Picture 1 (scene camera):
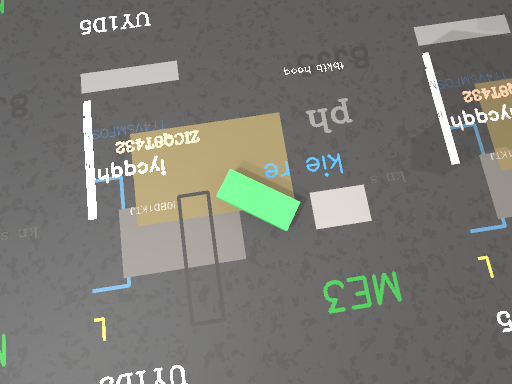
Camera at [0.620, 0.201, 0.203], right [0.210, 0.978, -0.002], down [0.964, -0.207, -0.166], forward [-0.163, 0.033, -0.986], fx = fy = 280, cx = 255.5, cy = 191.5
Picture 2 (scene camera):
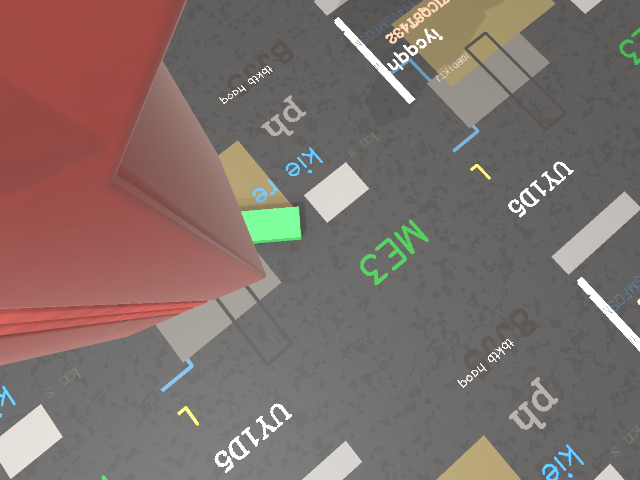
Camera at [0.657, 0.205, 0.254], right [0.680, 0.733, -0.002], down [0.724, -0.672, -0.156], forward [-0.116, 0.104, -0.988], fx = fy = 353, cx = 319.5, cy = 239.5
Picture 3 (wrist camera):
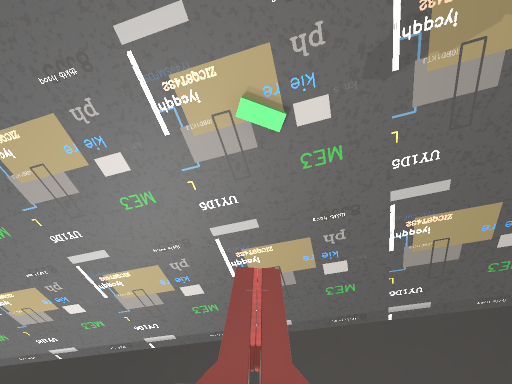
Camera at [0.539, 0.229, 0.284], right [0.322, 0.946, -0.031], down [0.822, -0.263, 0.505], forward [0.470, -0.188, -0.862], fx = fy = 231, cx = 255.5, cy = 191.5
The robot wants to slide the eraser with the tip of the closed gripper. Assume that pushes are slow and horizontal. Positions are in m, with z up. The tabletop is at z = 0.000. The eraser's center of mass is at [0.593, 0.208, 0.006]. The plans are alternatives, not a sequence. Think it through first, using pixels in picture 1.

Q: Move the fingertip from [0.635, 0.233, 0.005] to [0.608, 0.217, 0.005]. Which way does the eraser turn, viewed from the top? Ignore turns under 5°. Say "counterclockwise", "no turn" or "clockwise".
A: Center of mass: [258, 200]
Path: [306, 251] to [274, 217]
The line of the push goes through the center of mass.
That leaves almost no lever to turn it.
Answer: no turn

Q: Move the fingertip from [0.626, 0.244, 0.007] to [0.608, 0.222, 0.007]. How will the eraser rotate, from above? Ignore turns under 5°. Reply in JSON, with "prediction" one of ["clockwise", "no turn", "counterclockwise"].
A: Center of mass: [258, 200]
Path: [319, 234] to [282, 216]
Looking along the push, its line passes 0.003 m left of the center of mass.
That leaves almost no lever to turn it.
Answer: {"prediction": "no turn"}
